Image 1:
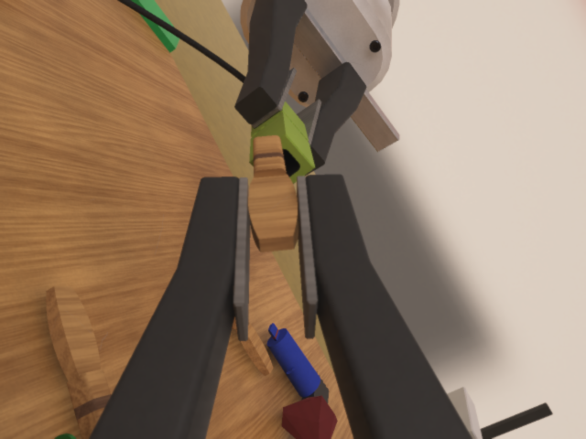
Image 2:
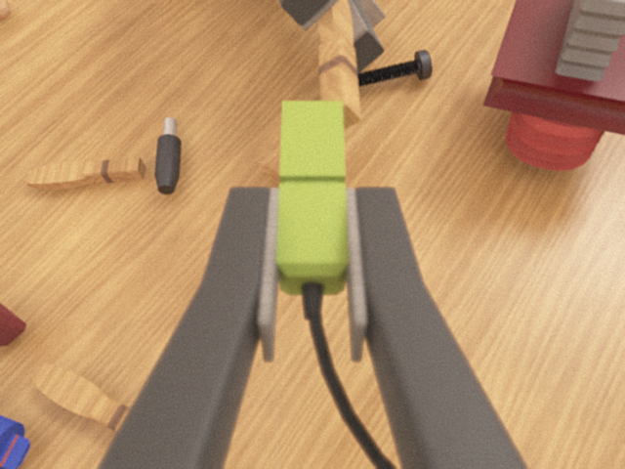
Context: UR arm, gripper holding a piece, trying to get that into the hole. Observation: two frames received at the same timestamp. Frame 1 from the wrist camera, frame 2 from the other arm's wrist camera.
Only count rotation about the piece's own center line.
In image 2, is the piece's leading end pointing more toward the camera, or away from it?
toward

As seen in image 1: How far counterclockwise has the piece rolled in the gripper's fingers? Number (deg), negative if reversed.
3.5
